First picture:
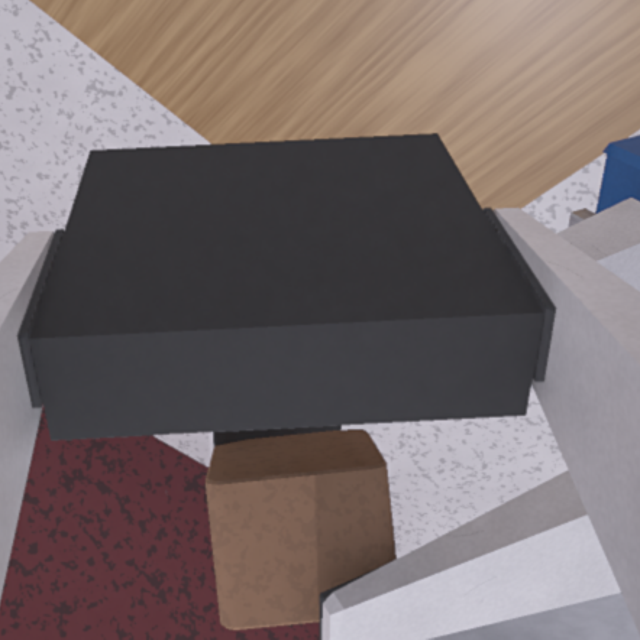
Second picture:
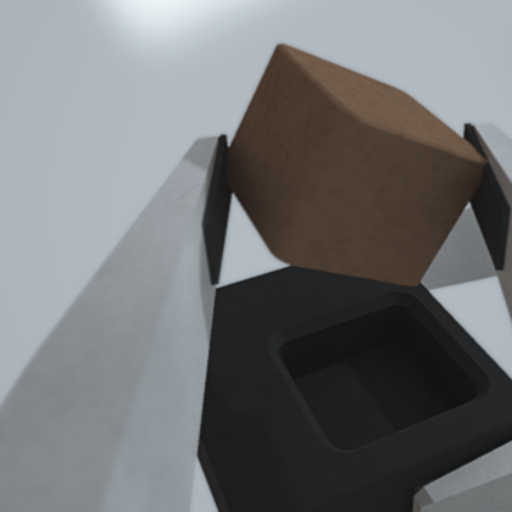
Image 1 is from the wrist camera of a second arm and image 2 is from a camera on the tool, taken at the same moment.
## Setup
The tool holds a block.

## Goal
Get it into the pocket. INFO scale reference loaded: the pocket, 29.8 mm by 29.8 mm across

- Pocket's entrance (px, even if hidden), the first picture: (323, 333)
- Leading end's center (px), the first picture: (292, 452)
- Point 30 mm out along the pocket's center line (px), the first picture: (321, 482)
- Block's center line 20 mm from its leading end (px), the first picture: (304, 566)
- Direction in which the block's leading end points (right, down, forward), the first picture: [-0.10, -0.99, -0.02]
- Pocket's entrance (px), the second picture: (374, 361)
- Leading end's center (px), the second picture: (316, 226)
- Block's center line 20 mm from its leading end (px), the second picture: (372, 122)
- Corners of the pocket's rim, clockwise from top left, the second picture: (272, 338), (403, 294), (486, 387), (337, 448)
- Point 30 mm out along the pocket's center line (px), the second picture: (374, 230)
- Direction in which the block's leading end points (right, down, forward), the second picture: [-0.45, 0.83, 0.33]
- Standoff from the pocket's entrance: 31 mm
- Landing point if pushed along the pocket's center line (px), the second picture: (323, 362)
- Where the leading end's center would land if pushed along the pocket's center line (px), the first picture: (290, 302)
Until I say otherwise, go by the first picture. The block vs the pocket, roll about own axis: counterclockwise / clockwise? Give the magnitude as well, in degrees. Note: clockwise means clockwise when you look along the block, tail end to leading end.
0°
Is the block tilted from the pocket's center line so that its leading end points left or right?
Left
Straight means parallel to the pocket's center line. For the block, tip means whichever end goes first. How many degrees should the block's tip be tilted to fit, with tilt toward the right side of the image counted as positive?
6°
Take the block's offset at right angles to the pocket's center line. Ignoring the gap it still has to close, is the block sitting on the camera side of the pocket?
No
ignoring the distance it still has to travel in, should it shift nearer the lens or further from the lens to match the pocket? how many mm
nearer the lens, 8 mm
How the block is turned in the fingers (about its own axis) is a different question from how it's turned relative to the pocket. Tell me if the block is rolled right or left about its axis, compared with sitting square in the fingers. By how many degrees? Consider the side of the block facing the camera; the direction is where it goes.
Left, 26°
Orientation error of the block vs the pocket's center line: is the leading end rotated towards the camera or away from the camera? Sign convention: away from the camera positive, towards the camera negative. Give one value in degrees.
30
